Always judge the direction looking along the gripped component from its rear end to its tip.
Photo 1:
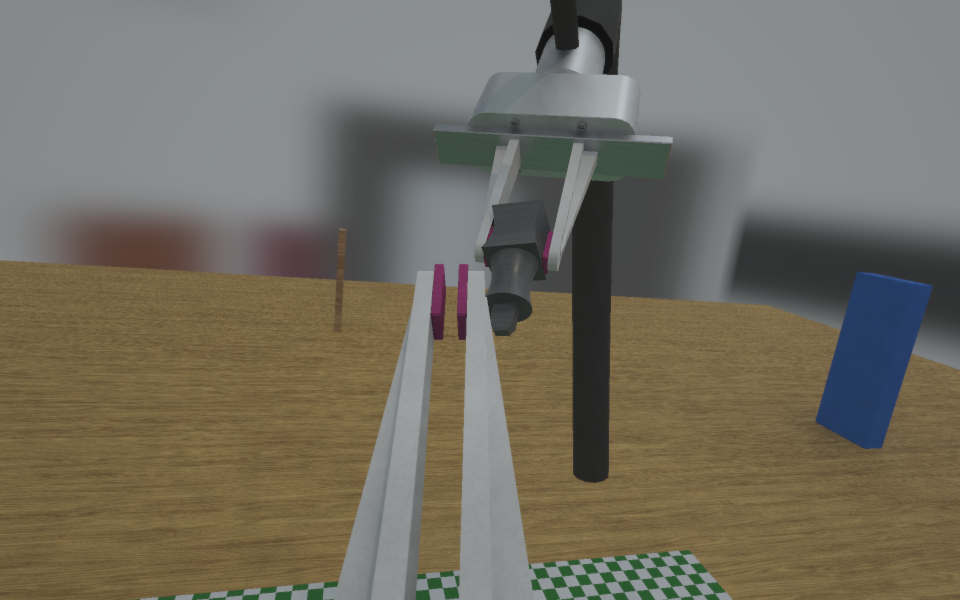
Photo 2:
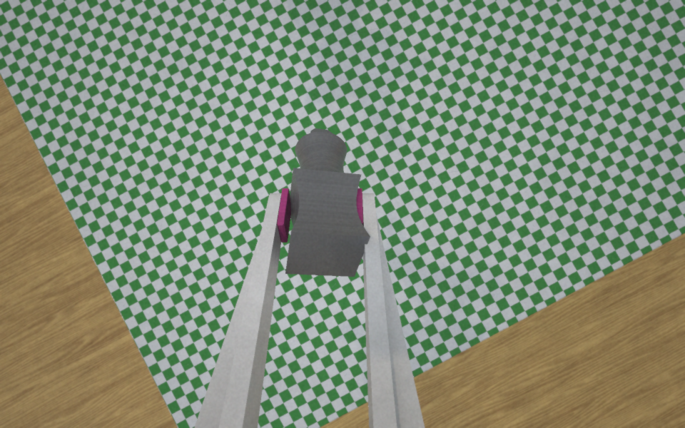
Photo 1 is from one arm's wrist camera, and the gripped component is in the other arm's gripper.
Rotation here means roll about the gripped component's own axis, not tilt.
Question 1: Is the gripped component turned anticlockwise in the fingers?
no
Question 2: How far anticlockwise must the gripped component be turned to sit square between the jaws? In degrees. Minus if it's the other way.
11
